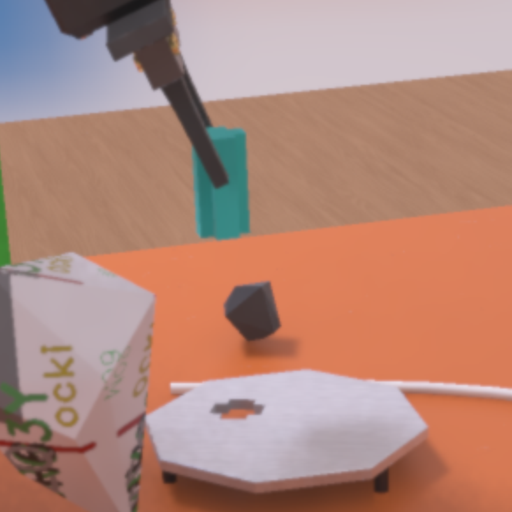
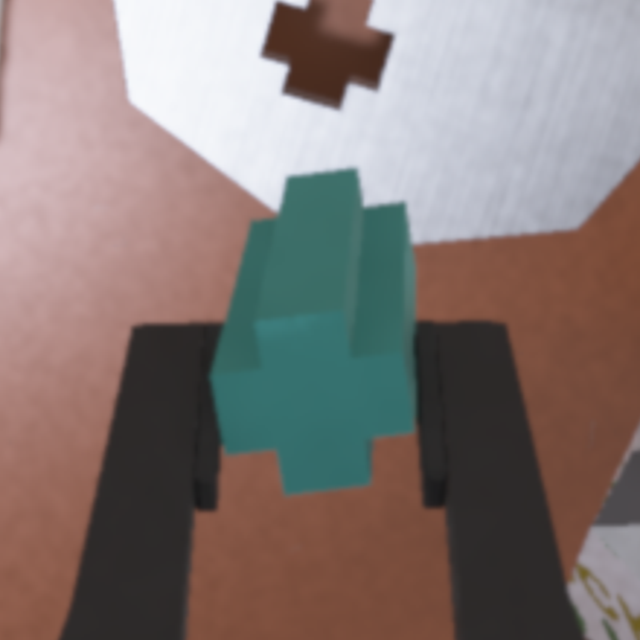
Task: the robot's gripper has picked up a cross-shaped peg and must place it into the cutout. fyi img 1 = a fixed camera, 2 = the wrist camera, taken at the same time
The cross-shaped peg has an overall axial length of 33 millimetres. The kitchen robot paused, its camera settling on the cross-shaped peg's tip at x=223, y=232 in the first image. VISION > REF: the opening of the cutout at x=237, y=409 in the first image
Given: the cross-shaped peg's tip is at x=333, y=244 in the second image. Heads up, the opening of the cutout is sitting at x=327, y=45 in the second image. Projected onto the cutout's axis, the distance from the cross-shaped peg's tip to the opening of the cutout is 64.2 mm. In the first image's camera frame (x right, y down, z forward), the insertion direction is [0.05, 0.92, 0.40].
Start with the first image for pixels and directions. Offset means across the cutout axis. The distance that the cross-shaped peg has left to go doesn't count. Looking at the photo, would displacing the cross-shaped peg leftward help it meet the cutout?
No

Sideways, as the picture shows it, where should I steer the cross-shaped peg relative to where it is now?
Further right

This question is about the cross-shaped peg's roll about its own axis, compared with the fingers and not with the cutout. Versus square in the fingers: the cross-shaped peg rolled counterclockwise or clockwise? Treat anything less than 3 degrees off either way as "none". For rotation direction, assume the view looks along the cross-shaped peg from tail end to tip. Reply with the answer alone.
Counterclockwise

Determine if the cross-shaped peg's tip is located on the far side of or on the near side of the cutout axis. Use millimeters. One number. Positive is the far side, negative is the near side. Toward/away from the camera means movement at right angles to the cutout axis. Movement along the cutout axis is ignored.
-4.9
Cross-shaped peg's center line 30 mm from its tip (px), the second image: x=315, y=387

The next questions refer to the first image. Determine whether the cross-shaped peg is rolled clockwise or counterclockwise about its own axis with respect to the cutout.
Counterclockwise
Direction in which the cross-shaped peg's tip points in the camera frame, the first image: [0.05, 0.91, 0.40]
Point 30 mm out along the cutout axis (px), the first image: x=233, y=326
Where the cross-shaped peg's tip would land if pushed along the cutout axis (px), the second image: x=360, y=59
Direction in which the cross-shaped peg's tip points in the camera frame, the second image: [0.01, -0.21, 0.98]

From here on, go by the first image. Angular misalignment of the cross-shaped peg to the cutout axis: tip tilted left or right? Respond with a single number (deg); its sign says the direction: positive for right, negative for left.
-0.2
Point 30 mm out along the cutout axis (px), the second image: x=312, y=116
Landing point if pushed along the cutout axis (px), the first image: x=233, y=414
